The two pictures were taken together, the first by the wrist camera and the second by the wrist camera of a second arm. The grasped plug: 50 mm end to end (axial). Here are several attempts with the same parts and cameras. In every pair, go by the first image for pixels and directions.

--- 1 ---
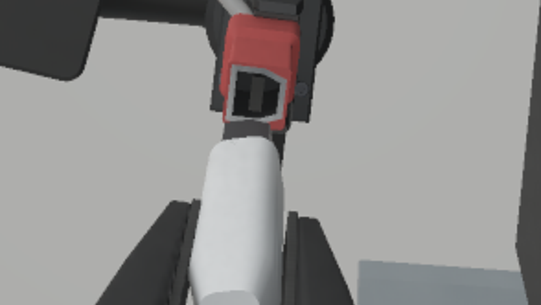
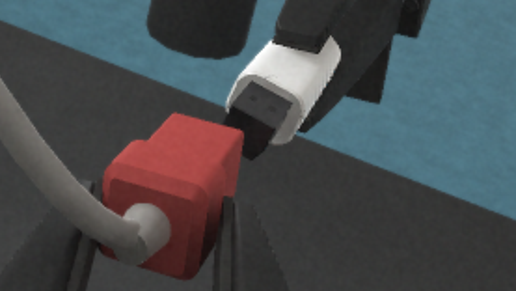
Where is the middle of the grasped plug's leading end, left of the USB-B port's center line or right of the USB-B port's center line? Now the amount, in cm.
0.0 cm
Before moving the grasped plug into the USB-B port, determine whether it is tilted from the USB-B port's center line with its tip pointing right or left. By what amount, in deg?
0°
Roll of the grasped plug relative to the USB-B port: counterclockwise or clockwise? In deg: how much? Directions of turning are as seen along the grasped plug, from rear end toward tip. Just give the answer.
15° counterclockwise
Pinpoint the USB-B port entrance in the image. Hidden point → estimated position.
x=256, y=95
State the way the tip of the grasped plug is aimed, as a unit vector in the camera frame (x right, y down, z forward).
[0.03, -0.24, 0.97]

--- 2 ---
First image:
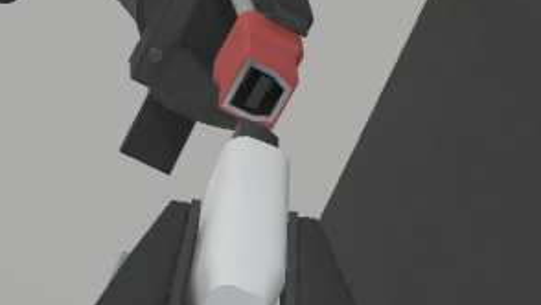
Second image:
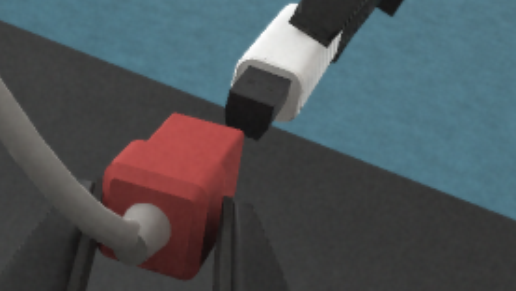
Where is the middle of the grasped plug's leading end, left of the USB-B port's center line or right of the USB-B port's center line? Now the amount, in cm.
0.1 cm left
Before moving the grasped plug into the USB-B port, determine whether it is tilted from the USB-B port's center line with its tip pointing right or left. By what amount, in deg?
3° right
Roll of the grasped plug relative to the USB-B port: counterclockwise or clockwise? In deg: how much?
5° counterclockwise
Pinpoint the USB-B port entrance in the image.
x=258, y=94
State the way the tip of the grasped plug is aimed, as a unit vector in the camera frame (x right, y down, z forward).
[0.04, -0.22, 0.97]
